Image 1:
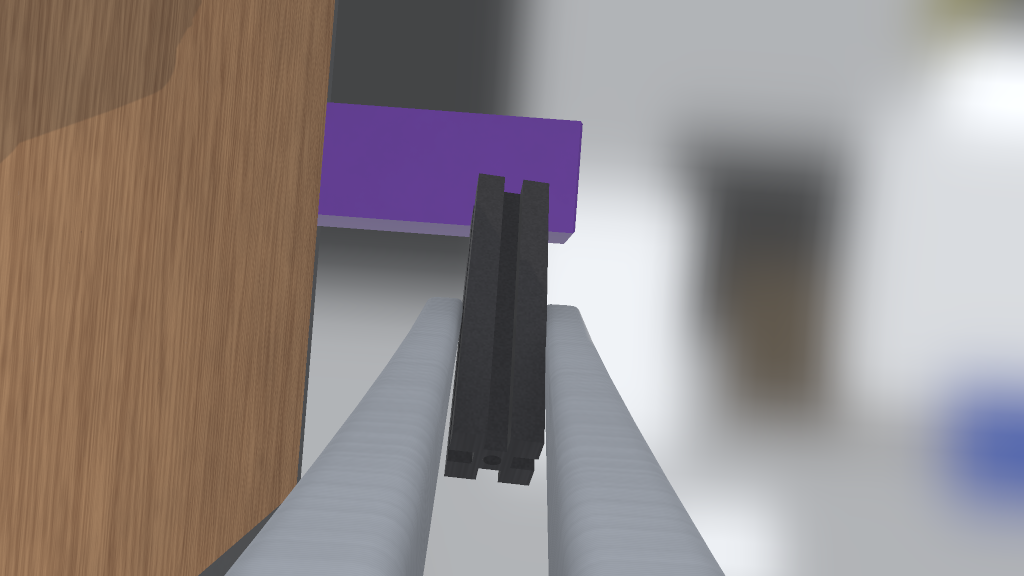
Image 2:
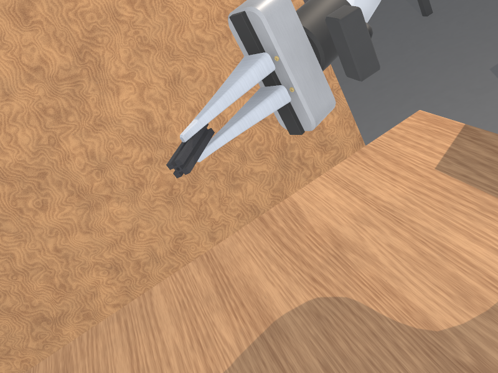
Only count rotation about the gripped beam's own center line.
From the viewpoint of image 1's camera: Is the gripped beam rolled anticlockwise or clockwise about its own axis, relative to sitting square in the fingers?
clockwise

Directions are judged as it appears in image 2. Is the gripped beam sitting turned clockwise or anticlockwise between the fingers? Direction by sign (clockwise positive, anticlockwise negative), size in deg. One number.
-6

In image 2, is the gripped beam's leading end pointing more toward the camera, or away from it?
toward

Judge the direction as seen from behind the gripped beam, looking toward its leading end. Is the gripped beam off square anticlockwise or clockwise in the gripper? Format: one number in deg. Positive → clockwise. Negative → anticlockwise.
6

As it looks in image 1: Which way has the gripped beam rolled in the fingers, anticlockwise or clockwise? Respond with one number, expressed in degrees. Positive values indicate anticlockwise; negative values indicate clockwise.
-6
